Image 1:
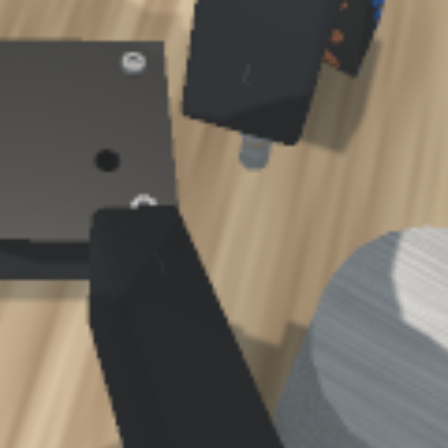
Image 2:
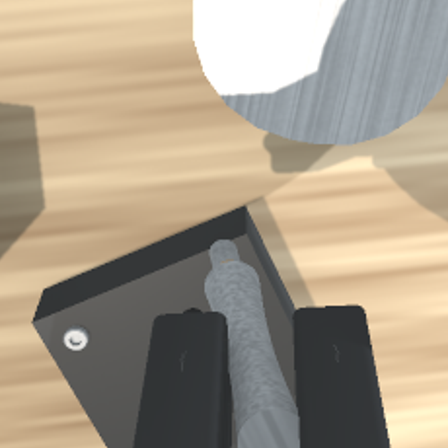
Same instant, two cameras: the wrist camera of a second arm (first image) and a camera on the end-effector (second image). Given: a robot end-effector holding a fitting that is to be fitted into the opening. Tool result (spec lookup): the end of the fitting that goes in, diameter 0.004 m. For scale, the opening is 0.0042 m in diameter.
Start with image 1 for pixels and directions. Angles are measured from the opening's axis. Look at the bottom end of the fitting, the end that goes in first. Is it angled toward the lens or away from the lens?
away

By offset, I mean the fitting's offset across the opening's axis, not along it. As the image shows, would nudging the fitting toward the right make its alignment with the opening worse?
Yes

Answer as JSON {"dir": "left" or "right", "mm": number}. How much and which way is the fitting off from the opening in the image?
{"dir": "right", "mm": 21.1}

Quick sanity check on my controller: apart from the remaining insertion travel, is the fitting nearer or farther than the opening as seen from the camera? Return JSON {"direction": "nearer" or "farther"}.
{"direction": "nearer"}

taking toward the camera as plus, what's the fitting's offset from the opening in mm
+9.4 mm
